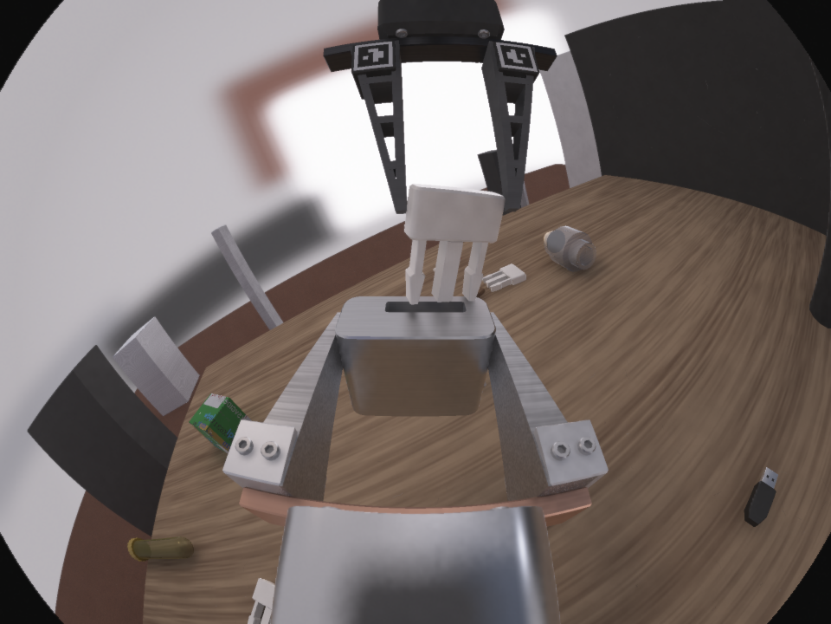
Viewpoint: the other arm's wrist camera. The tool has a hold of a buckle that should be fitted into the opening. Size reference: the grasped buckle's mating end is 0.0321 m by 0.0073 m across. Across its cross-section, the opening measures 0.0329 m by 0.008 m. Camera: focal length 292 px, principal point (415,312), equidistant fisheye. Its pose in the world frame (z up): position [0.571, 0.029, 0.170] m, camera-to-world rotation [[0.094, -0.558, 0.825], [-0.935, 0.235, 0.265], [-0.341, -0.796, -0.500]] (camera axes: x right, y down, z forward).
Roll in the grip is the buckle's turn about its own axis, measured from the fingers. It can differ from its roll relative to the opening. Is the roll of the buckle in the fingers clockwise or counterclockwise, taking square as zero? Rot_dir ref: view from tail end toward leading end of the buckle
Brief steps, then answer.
Across its leading end, its midline runs from (408,299) to (471,296)
Square in the fingers, that would run from (406,294) to (474,301)
So it's rolled about 17° counterclockwise
=> Counterclockwise
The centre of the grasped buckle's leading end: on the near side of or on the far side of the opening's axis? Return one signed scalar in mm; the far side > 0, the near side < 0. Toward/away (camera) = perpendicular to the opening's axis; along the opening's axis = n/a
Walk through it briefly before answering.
Leading end at (441,298), opening at (425,306)
Gap along the axis ≈ 1.9 mm
Pushed straight in, it lands at (441,302)
Its miss has a component of 5.3 px to the far side
Scale that way ≈ 1.3 px/mm
Offset = 5.3 / 1.3 = 4.1 mm
=> +4.1
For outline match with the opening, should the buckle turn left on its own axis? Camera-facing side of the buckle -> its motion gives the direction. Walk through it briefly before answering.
Across its leading end, its midline runs from (408,299) to (471,296)
Matched to the opening, that would run from (406,294) to (474,301)
So it's rolled about 17° right
=> Yes
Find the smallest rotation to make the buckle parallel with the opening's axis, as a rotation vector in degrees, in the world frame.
[-6, -2, -1]
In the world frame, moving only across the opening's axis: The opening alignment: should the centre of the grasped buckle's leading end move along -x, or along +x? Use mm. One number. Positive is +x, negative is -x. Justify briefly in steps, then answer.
Move right ≈ -6.4 mm, along [0.02, -0.94, -0.34]
Move to the far side ≈ -4.1 mm, along [1.00, 0.02, 0.01]
x: -6.4 × 0.02 + -4.1 × 1.0 = -4.2 mm
=> -4.2
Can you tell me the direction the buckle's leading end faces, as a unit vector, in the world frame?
[-0.05, 0.44, -0.90]
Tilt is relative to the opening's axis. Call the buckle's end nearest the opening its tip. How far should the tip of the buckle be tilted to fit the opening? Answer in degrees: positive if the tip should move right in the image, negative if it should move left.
+6°
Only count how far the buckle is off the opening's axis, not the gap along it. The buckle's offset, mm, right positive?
6.4 mm
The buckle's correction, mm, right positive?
-6.4 mm
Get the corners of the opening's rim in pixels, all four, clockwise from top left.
(386,301), (464,301), (466,312), (384,312)
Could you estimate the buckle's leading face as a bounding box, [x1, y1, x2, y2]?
[405, 292, 475, 304]
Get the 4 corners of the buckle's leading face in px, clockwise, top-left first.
(405,295), (468,292), (475,301), (410,304)
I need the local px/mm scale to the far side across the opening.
1.3
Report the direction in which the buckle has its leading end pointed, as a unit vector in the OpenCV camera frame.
[-0.11, 0.84, 0.53]
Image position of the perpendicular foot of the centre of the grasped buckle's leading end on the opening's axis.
(425,302)
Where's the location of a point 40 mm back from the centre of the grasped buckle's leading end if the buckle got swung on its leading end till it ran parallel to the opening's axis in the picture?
(445,202)
